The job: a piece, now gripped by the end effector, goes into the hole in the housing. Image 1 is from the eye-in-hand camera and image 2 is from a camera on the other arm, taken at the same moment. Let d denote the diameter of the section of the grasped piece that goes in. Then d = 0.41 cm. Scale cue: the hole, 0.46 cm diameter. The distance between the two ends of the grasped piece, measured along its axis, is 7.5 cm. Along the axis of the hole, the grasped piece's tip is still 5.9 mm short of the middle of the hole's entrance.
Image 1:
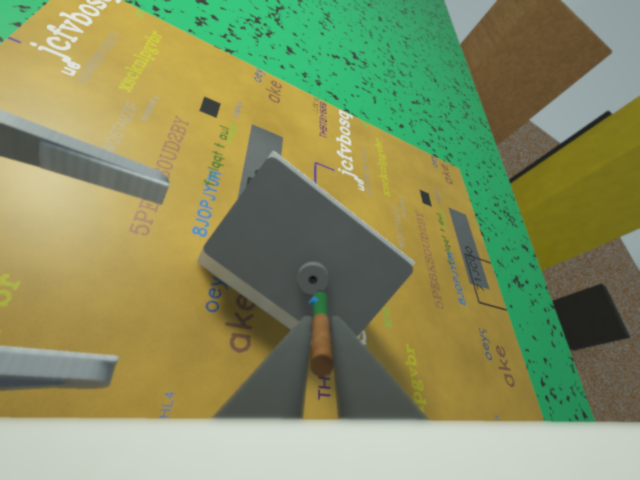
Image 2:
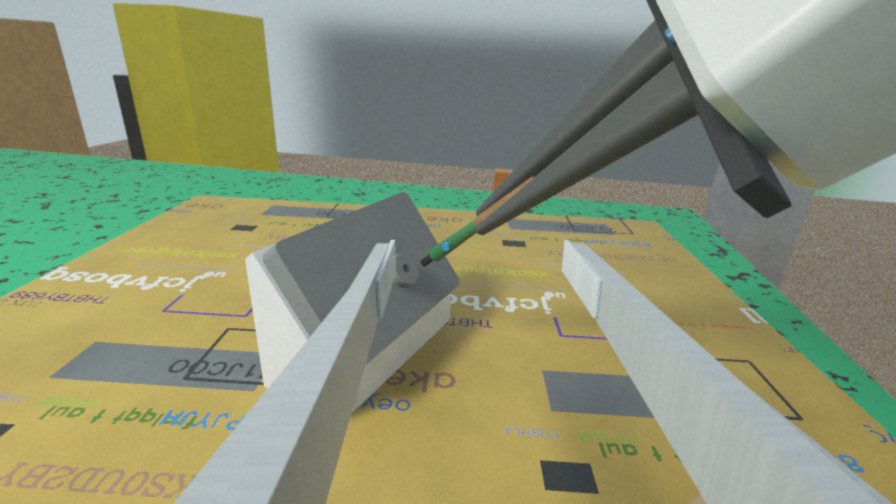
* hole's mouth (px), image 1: [312, 279]
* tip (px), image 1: [320, 293]
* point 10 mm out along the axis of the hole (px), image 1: [312, 286]
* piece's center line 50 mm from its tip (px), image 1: [321, 331]
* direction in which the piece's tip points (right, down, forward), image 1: [-0.02, -0.10, 1.00]
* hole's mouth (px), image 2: [406, 268]
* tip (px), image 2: [423, 263]
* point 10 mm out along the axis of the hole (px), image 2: [420, 260]
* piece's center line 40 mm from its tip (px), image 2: [478, 224]
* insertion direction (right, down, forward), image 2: [-0.71, 0.40, 0.58]
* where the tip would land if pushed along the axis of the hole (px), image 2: [415, 267]
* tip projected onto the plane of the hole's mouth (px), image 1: [320, 290]
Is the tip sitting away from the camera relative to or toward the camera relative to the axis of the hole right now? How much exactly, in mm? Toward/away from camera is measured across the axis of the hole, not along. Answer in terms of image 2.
away, 6.4 mm
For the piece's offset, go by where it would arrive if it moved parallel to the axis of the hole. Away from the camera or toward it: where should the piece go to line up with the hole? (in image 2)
Toward it
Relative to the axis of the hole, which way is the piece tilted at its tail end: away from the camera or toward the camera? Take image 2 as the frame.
toward
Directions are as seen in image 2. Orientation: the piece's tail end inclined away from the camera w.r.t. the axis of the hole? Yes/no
no
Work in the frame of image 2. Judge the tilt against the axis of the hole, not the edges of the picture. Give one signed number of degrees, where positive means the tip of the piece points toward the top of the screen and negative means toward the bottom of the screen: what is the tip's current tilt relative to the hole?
-4
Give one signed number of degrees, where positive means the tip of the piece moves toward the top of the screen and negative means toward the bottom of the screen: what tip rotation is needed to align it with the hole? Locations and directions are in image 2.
4
